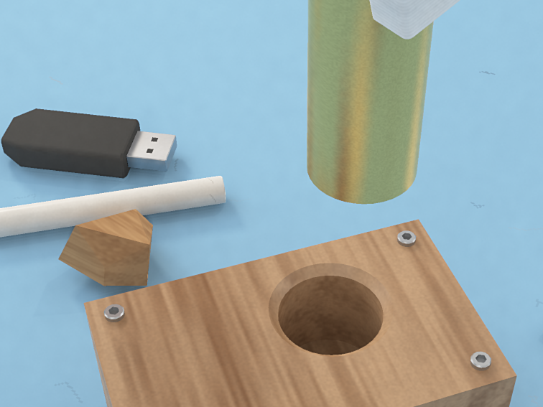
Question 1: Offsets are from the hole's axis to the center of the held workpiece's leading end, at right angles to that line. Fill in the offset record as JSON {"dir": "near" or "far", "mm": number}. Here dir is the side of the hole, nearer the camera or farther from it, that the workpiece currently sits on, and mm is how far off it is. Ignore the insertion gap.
{"dir": "near", "mm": 4.9}

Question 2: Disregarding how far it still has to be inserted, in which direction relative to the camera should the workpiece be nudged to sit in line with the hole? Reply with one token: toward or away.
away

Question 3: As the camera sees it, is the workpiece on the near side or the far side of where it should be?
the near side

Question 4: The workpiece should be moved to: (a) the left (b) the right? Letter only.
a
